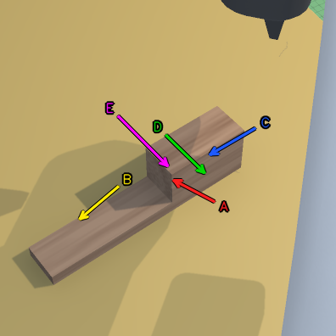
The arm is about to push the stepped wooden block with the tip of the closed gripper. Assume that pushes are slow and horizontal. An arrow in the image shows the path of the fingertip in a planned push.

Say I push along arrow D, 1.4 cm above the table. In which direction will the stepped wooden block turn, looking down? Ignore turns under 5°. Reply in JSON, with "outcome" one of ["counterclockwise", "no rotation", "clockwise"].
{"outcome": "clockwise"}
